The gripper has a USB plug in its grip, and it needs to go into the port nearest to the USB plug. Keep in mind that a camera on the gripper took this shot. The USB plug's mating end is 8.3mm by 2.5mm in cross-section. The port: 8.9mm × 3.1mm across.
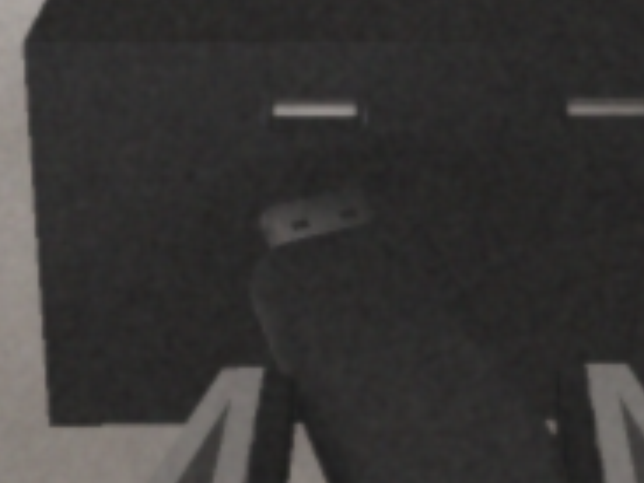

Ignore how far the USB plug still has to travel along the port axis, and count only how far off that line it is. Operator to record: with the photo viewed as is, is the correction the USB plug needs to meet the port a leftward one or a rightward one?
Leftward
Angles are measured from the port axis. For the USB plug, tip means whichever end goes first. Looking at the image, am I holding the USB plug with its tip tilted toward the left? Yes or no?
Yes
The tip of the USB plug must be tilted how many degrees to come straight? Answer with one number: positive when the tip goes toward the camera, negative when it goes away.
+4°
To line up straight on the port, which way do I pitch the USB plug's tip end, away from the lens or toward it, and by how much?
Toward the lens, 4°
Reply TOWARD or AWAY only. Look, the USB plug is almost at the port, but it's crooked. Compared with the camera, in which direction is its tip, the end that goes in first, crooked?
AWAY
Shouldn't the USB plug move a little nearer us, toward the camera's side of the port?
Yes
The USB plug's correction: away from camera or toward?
Toward the camera.
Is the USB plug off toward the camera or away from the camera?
away from the camera
